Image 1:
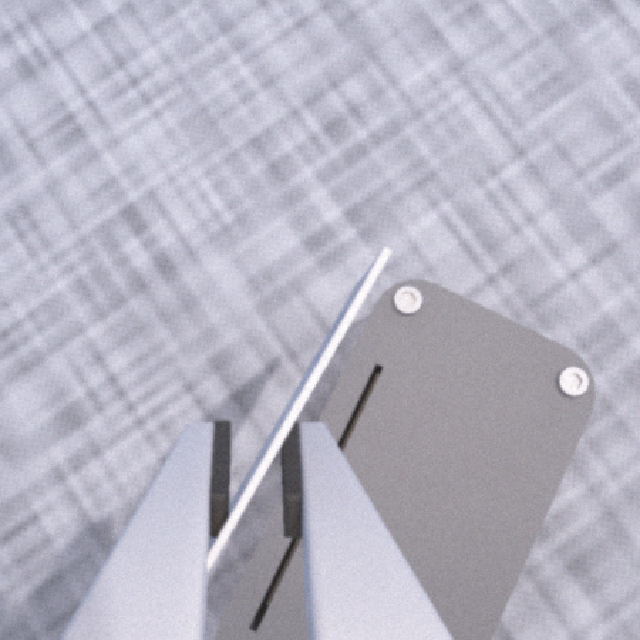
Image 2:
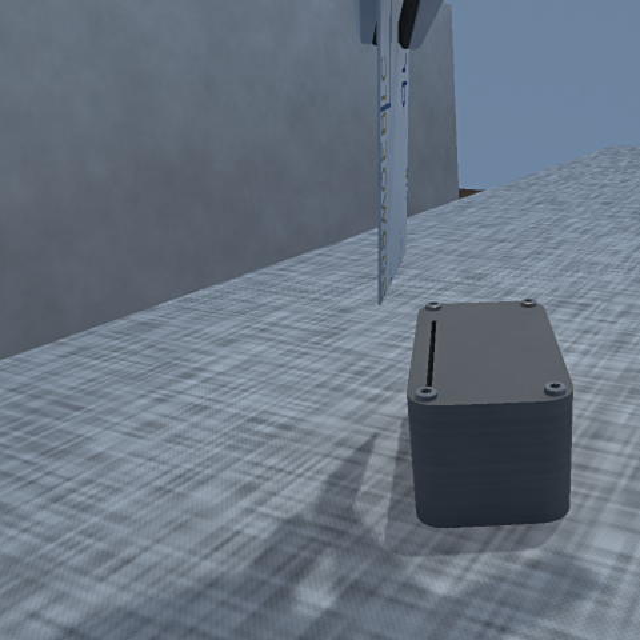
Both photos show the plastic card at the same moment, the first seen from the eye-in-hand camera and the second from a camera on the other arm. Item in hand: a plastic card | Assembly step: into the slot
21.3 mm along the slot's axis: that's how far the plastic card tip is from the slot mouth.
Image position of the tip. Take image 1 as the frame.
(280, 421)

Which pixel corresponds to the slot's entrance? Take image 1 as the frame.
(317, 495)

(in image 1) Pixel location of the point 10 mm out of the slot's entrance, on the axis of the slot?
(314, 497)

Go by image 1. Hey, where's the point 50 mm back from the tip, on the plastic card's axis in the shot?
(273, 441)

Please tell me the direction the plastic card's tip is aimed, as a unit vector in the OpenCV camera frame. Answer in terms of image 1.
[0.04, 0.18, 0.98]

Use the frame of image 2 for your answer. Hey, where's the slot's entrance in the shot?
(431, 350)

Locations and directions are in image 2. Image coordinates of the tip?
(393, 276)

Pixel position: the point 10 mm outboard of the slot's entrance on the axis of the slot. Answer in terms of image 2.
(430, 319)

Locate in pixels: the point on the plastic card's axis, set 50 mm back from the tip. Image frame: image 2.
(394, 103)

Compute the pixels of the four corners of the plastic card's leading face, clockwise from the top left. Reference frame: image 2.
(402, 253), (405, 253), (382, 303), (378, 303)

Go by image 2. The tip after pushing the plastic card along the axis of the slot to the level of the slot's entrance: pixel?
(398, 340)

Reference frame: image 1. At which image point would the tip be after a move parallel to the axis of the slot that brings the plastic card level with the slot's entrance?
(289, 422)

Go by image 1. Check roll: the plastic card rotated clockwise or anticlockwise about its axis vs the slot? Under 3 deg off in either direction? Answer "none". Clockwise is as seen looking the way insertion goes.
clockwise

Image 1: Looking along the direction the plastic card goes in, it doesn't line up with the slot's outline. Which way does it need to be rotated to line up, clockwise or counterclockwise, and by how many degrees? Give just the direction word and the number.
counterclockwise 4

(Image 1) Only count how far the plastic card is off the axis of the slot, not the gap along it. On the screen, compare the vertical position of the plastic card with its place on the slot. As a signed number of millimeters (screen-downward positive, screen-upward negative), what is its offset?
-13.5 mm

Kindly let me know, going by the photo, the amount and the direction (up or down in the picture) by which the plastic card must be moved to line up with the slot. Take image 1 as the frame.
Down, 13.5 mm

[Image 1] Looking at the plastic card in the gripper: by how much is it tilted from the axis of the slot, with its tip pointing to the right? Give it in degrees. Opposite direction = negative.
-4

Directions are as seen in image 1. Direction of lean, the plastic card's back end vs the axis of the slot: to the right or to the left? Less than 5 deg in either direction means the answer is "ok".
ok

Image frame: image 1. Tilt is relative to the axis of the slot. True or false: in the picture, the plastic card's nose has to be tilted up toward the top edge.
False

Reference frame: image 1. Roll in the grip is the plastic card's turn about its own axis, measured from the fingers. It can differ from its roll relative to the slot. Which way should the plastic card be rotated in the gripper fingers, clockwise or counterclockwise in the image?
Counterclockwise

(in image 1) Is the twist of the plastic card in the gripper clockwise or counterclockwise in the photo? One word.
clockwise
